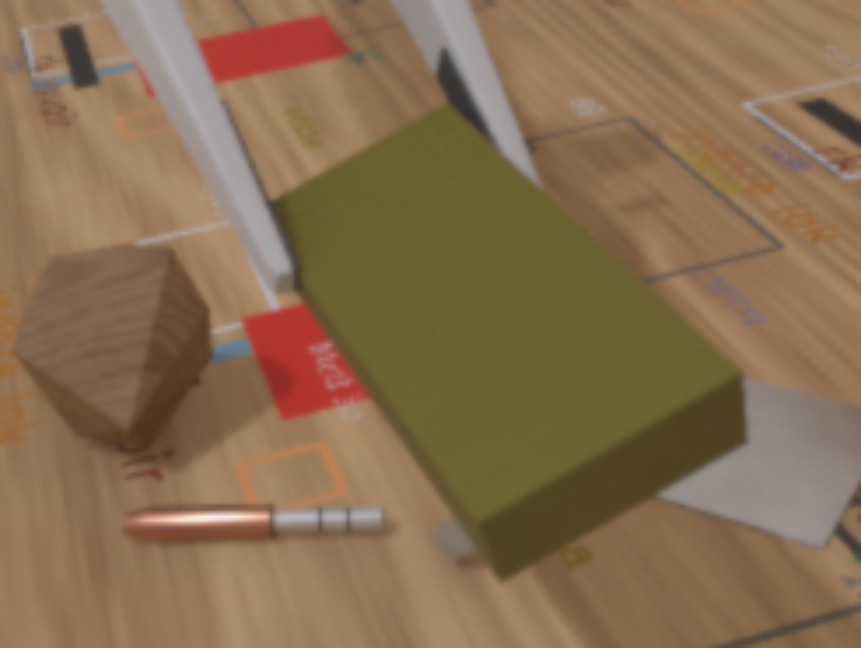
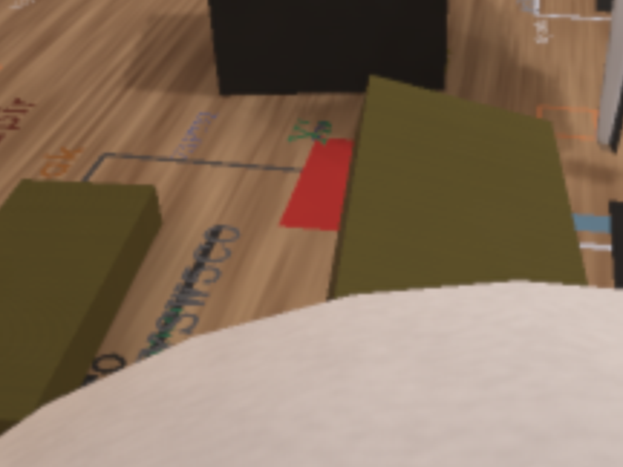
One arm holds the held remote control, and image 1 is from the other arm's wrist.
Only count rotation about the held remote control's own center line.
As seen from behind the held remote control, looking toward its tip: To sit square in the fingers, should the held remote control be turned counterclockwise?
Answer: yes

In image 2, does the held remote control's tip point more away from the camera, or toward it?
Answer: away

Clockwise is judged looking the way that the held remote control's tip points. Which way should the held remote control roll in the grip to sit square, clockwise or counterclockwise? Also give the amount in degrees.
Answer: counterclockwise, 16 degrees

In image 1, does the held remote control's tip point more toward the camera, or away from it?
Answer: toward
